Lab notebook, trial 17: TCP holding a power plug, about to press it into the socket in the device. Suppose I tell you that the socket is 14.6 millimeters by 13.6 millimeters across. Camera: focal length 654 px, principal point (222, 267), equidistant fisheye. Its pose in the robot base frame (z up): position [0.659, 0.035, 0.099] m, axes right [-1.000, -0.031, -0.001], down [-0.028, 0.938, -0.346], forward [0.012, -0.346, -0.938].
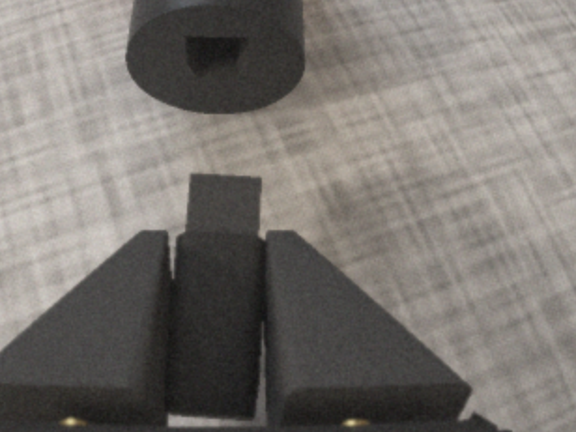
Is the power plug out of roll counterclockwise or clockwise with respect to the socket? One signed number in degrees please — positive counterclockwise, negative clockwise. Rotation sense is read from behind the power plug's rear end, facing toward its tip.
0
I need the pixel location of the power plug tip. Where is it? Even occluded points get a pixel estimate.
(226, 188)
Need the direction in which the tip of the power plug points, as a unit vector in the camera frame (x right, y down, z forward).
[0.07, -0.96, 0.27]
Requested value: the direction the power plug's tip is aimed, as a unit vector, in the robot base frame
[-0.04, -1.00, 0.08]
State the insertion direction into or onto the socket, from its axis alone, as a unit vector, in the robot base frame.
[0.00, -1.00, 0.00]
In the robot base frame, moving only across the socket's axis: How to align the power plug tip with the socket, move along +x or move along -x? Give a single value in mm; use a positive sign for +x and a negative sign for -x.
3
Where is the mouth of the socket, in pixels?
(216, 58)
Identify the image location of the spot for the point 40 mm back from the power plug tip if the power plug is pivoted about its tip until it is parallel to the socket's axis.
(219, 394)
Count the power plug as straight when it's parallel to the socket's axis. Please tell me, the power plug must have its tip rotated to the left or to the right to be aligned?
To the left.
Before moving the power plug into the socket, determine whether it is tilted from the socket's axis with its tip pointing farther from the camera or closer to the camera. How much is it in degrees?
closer, 5°
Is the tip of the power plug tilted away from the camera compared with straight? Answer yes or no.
no
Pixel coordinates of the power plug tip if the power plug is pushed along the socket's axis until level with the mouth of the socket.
(230, 54)
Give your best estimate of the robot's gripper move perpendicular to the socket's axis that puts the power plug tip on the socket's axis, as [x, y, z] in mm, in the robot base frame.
[3.0, 0.0, -1.4]
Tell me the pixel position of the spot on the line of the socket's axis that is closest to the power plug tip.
(210, 191)
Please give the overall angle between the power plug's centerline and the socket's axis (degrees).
5°
